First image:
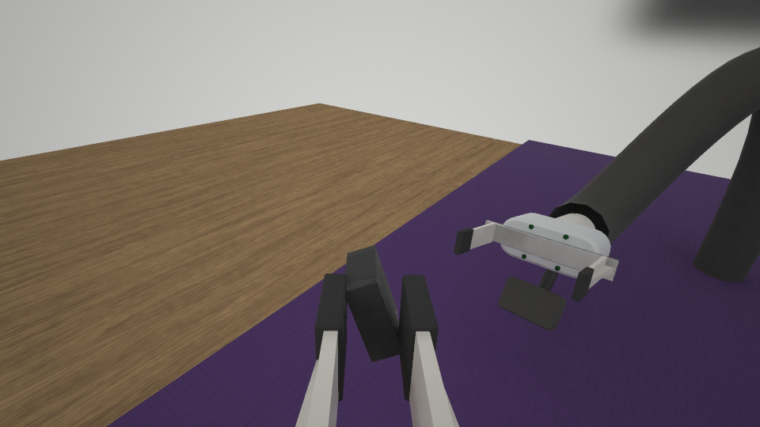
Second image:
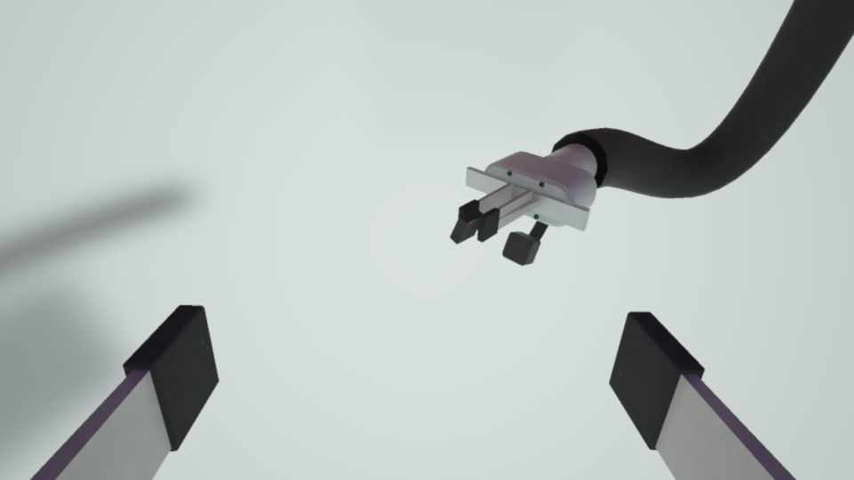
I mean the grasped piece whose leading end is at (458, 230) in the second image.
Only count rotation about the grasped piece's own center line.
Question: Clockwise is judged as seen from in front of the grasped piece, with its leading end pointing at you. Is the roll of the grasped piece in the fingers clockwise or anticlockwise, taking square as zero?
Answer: Clockwise
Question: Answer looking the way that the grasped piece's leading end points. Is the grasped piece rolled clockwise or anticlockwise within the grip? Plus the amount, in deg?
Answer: 19.6° anticlockwise
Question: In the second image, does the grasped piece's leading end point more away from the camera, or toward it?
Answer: Toward
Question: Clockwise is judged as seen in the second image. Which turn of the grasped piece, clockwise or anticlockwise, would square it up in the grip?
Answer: Anticlockwise
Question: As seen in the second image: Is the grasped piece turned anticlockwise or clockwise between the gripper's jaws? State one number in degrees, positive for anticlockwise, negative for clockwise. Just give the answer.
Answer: -19.6
